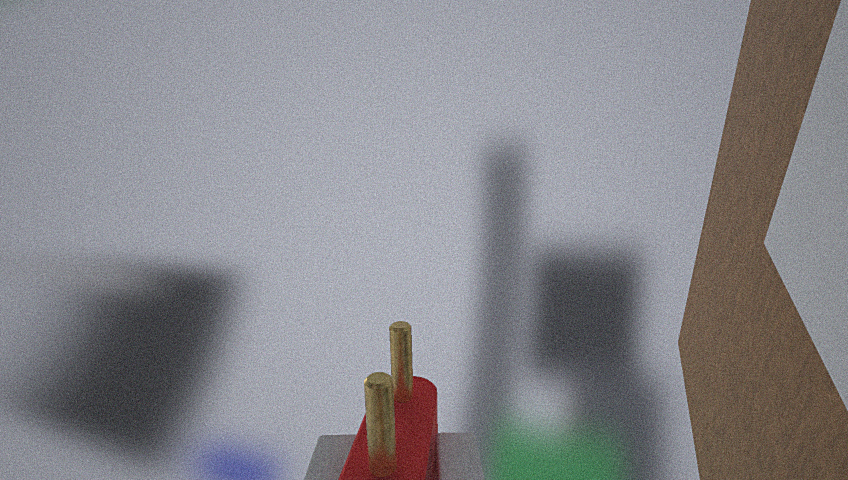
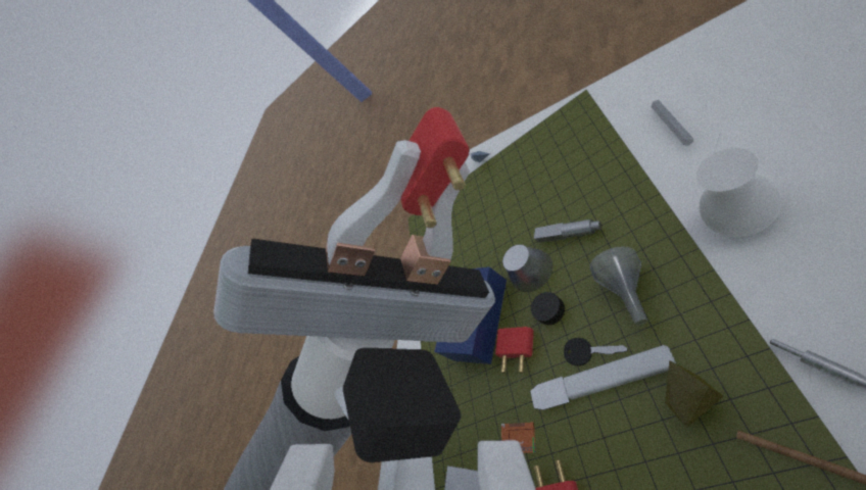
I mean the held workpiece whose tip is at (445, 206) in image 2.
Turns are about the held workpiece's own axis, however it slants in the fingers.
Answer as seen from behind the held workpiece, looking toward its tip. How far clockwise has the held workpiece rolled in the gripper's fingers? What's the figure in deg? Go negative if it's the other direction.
-8

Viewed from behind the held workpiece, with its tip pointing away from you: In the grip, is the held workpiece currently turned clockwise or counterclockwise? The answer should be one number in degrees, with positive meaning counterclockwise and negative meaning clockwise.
+8

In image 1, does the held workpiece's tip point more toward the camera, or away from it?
Toward

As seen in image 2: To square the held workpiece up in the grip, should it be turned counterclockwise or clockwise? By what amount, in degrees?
Counterclockwise, 8°
